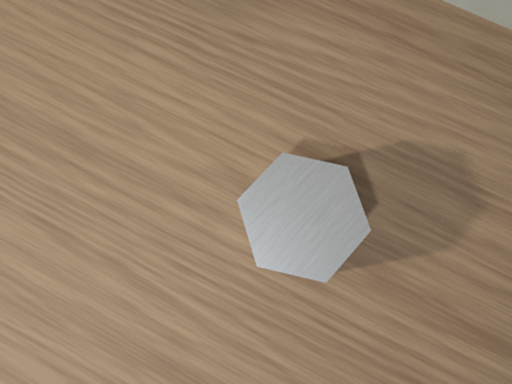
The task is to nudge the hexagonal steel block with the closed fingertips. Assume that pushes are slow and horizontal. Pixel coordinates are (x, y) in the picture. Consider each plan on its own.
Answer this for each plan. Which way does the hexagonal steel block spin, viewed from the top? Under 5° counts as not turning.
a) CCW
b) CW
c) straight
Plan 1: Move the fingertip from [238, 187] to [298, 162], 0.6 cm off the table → b
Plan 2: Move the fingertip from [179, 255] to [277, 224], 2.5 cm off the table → c
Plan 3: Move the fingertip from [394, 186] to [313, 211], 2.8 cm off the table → c
